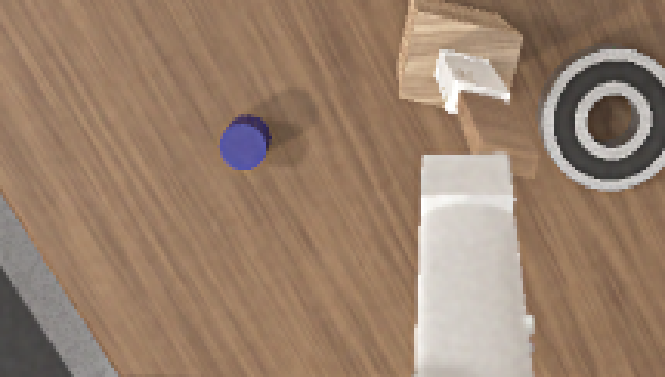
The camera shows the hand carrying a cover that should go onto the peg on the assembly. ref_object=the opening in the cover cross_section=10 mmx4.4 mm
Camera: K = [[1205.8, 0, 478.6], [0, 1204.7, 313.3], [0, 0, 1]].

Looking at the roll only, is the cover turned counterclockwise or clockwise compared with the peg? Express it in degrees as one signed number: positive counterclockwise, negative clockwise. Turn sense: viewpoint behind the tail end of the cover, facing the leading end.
14
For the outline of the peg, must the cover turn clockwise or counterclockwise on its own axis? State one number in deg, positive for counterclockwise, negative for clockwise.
-14
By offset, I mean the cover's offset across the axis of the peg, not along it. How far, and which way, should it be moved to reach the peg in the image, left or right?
7.3 mm right
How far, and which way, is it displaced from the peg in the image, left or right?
7.3 mm left
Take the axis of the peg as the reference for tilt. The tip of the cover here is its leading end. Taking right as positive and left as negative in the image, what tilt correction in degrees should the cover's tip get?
-2°
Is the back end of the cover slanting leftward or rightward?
It slants leftward.
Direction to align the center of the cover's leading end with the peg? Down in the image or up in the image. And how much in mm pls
1.8 mm up
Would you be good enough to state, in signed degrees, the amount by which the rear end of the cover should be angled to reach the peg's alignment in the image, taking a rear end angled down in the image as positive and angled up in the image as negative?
-13°
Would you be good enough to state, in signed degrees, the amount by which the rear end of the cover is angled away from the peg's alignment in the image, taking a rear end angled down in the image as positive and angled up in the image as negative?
+13°
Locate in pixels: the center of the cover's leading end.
[465, 177]
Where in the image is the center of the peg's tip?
[509, 161]
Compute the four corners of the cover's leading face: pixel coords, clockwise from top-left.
[421, 153], [509, 152], [508, 199], [422, 200]
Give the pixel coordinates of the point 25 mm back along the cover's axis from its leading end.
[468, 250]
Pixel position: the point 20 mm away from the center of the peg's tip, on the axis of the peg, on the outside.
[522, 187]
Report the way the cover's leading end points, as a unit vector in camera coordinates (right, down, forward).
[-0.03, -0.52, 0.86]
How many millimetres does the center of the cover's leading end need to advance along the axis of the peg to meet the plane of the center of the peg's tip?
Hard to tell when looking along the axis: roughly 0 to 7 mm. A look from the side would settle it.
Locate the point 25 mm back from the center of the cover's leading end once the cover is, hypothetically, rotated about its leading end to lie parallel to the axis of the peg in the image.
[476, 212]
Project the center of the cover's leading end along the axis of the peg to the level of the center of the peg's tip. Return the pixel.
[464, 173]
